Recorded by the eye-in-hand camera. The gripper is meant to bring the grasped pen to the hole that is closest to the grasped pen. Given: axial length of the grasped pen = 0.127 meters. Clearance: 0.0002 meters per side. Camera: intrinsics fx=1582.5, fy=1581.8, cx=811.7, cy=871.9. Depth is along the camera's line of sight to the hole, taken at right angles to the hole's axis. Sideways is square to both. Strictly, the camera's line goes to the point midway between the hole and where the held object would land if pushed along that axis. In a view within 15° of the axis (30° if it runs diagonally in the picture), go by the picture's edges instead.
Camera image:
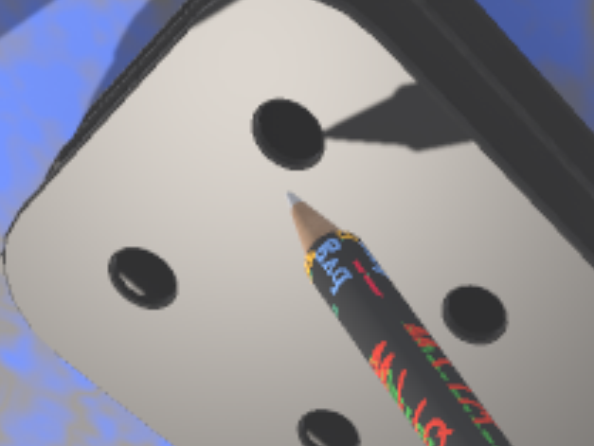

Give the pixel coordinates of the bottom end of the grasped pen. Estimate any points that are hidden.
(288, 194)

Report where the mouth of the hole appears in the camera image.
(288, 135)

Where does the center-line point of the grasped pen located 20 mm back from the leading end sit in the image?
(361, 295)

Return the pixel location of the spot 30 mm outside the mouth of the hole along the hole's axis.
(224, 265)

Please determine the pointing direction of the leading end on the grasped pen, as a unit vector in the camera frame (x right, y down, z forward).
[-0.54, -0.74, 0.41]

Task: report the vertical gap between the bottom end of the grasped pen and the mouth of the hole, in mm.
8.0

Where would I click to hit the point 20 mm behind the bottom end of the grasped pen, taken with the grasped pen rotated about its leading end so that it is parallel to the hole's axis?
(246, 283)

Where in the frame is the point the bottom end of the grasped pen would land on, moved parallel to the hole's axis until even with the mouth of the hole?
(303, 161)

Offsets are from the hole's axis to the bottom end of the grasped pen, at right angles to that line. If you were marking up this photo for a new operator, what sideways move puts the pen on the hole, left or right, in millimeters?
Left, 2.7 mm

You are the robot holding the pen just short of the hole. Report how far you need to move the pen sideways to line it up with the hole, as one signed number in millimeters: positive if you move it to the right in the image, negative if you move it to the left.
-2.7 mm

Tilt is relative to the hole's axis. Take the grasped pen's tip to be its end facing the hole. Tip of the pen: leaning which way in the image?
Left

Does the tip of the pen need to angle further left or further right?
Further right

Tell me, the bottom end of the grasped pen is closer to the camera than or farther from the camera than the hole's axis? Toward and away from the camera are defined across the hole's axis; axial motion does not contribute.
farther
